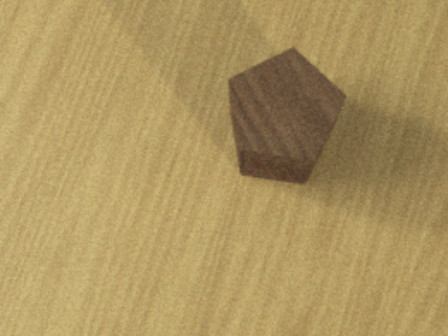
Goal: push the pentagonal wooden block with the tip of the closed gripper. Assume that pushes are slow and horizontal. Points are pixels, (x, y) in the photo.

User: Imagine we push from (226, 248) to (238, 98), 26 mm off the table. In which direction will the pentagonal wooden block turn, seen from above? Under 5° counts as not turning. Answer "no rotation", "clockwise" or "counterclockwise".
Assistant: clockwise
